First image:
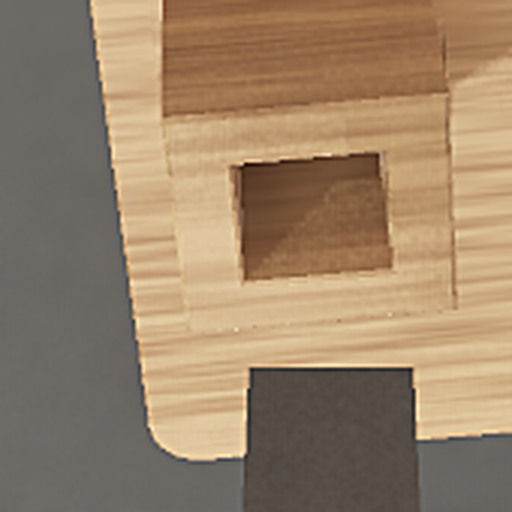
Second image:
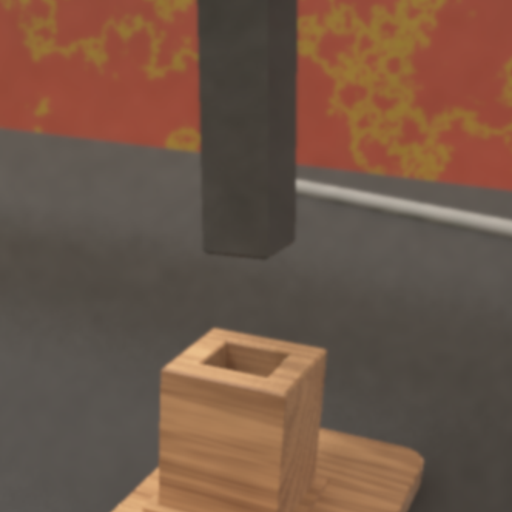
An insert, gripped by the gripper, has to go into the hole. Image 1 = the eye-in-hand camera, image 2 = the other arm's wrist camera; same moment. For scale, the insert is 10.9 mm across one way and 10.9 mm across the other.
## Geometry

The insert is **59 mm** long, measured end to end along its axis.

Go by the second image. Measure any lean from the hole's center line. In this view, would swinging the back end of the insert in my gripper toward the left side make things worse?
Yes
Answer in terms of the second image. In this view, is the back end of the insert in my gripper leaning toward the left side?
Yes
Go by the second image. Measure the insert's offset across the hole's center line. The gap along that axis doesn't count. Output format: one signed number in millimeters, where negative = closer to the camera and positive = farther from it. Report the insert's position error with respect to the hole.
-1.1
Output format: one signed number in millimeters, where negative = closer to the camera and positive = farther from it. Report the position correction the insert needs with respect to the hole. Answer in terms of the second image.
1.1
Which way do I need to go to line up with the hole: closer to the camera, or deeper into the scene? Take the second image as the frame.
Deeper into the scene.
